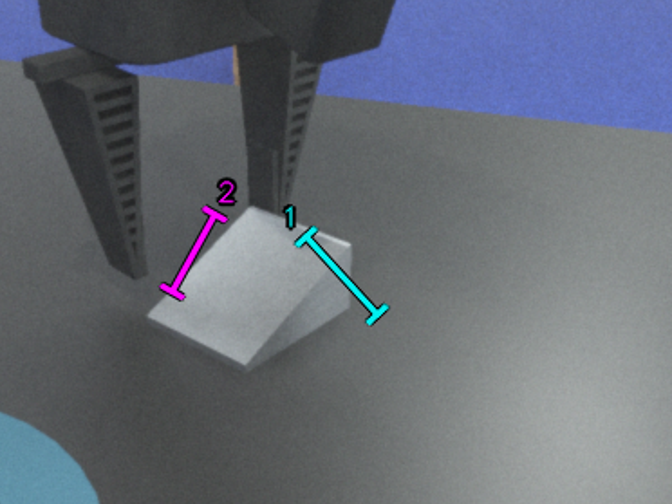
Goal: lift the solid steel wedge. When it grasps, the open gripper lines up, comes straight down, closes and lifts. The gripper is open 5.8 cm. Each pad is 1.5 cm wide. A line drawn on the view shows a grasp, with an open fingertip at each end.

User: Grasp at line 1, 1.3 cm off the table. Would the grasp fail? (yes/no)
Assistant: yes
